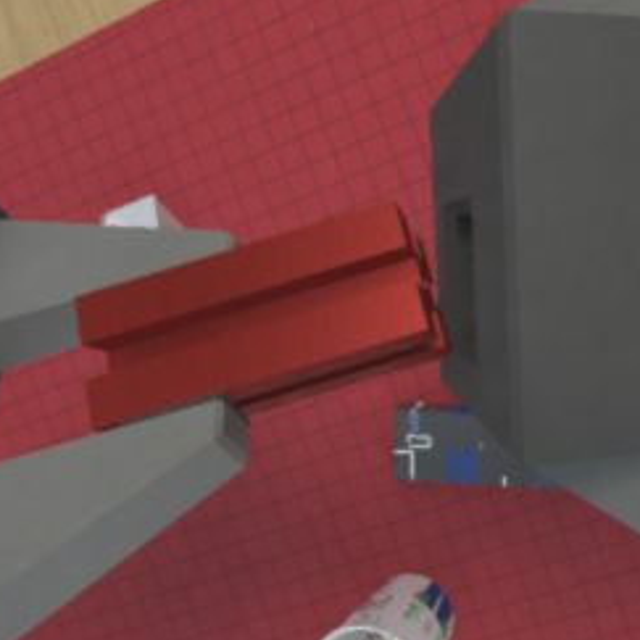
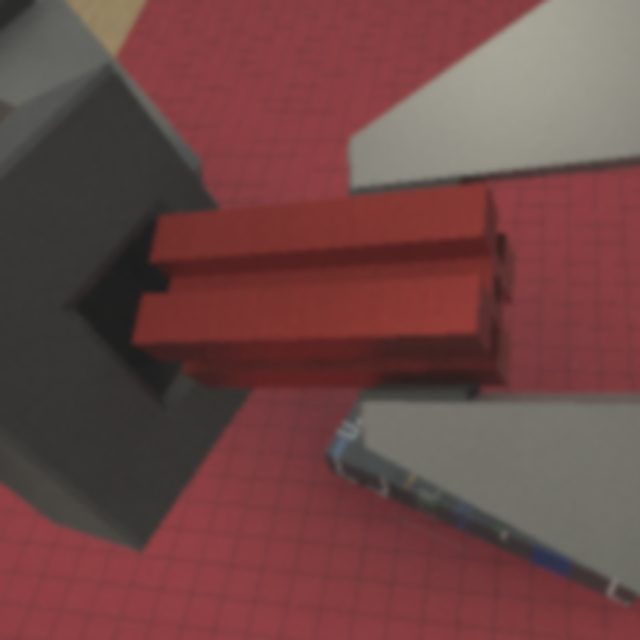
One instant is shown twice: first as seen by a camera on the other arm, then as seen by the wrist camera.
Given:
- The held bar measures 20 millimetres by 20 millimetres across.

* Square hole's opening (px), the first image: (458, 279)
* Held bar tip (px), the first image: (425, 281)
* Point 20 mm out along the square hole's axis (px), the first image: (325, 285)
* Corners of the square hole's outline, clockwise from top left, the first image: (444, 216), (468, 209), (474, 352), (449, 336)
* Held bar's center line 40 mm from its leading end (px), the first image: (178, 356)
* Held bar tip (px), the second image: (184, 306)
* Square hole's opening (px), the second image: (164, 307)
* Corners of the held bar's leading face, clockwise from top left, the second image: (159, 216), (227, 276), (207, 388), (132, 343)
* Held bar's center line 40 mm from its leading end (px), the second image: (435, 293)
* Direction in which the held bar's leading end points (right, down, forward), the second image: [-0.93, 0.01, 0.38]
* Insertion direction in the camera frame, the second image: [-0.73, -0.03, 0.68]
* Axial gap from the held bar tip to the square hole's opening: 0.51 cm
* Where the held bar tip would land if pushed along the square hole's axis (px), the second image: (165, 307)
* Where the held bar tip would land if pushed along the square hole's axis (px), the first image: (458, 280)
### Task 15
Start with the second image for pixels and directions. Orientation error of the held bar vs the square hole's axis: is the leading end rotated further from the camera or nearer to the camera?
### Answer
Nearer
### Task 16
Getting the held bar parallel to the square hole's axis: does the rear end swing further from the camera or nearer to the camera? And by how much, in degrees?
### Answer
Nearer, 21°
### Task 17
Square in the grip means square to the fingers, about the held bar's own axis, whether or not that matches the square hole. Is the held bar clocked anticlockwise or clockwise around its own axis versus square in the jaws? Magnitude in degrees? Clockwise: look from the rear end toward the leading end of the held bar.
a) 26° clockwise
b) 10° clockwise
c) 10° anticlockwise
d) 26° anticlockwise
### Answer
a
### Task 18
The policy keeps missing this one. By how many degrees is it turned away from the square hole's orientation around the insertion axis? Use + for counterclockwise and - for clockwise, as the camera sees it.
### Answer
22°
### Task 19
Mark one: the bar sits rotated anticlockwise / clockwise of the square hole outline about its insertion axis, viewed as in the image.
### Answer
anticlockwise
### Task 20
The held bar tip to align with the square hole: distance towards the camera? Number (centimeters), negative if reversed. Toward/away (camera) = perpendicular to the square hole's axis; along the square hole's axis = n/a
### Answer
+0.02
